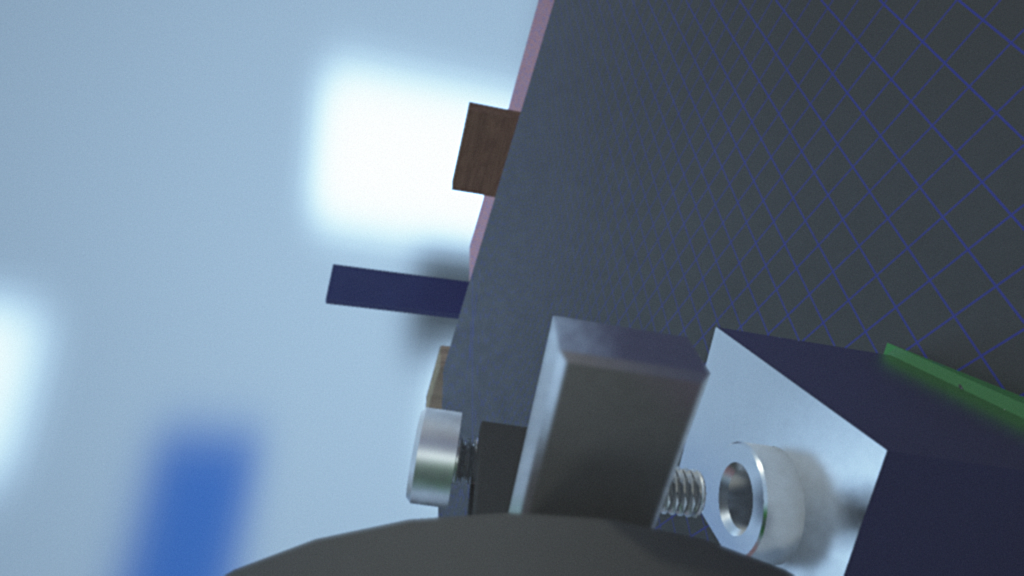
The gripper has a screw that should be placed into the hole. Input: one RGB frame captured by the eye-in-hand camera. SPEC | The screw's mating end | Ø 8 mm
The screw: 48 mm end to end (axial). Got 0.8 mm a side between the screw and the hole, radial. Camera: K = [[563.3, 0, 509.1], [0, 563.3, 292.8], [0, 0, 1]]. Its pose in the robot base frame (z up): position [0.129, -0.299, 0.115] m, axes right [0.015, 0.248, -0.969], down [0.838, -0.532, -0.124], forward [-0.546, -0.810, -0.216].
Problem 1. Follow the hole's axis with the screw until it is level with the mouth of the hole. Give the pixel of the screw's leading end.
x=732, y=498
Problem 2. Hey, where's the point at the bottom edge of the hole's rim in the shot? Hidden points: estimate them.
x=734, y=528
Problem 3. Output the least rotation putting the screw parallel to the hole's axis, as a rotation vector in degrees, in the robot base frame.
[0, 0, 0]
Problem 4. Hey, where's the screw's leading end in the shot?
x=696, y=493
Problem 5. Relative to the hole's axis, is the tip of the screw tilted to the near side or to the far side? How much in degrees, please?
0°
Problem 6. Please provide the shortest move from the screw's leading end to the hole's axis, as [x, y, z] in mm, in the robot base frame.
[0.1, 0.8, 0.1]
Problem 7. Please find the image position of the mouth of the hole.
x=734, y=498
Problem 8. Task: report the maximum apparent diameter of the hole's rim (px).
60
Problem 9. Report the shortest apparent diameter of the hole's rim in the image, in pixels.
28
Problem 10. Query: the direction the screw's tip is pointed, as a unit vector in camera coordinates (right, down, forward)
[0.98, 0.16, 0.07]
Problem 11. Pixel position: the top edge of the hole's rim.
x=735, y=468
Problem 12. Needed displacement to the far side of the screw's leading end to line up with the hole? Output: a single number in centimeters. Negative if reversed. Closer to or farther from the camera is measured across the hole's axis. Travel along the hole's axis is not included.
-0.08
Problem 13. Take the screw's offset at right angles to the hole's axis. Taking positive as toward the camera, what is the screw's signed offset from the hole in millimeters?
-0.8 mm
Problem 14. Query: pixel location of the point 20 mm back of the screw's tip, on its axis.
x=581, y=477
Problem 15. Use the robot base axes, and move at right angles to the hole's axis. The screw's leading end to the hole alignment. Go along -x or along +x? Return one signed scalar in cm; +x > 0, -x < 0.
0.01
